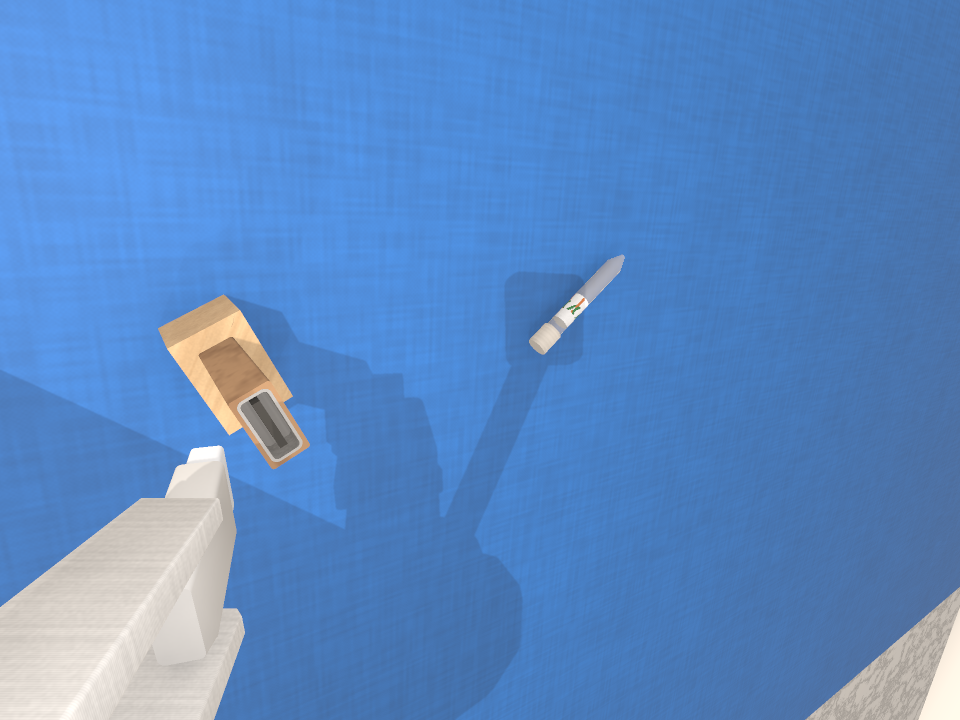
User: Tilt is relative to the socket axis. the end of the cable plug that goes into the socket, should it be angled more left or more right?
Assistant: left
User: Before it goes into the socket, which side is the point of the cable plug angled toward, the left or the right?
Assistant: It's angled toward the right.
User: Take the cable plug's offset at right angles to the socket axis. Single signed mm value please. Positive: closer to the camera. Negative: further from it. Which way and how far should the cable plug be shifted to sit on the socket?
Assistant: 3.4
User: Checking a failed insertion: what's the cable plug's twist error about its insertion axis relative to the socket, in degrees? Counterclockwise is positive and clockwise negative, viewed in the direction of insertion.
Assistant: -21°
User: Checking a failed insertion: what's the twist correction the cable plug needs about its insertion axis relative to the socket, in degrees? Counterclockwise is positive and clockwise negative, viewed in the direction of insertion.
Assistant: 21°
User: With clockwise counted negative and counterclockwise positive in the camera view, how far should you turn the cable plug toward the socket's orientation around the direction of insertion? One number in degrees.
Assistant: +21°
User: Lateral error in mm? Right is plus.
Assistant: -17.7 mm
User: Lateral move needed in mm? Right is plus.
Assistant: 17.7 mm
